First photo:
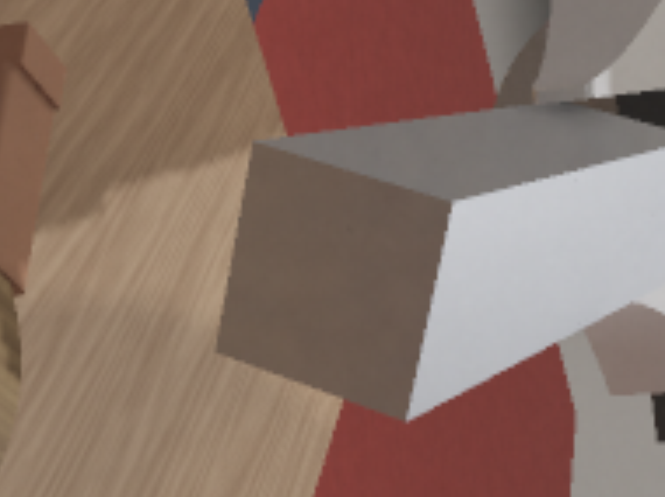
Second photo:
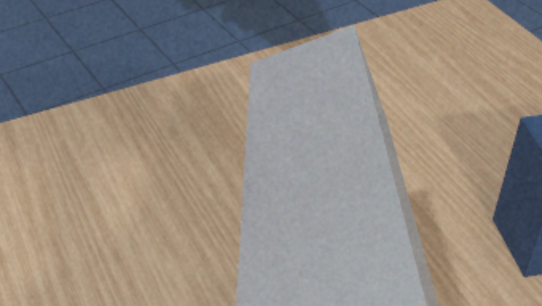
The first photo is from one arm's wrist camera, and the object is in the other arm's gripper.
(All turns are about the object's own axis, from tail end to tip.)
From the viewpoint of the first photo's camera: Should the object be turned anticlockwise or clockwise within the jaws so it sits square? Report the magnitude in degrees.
21° anticlockwise

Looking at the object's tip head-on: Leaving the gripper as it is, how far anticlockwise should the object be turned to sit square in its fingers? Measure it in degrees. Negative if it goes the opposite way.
21
